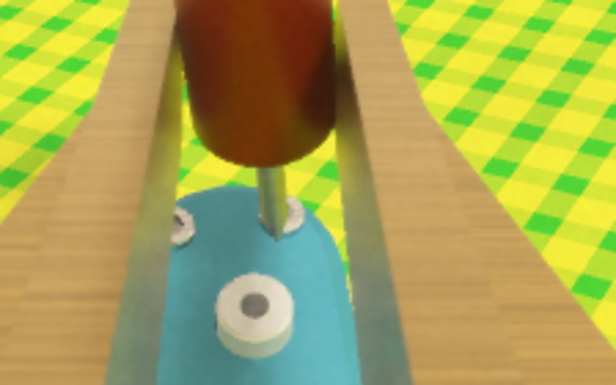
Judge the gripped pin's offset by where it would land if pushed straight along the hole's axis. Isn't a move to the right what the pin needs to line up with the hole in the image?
No
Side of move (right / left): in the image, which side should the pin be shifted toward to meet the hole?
Left
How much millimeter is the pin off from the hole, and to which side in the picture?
2 mm to the right
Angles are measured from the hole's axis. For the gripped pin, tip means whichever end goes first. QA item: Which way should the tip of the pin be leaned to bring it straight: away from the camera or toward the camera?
The tip should be leaned 5° away from the camera.
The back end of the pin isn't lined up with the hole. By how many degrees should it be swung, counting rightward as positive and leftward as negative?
+4°
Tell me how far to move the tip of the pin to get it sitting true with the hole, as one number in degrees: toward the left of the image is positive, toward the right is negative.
4°
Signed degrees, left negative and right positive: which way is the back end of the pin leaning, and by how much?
-4°
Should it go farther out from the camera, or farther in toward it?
Farther out from the camera, 1 mm.
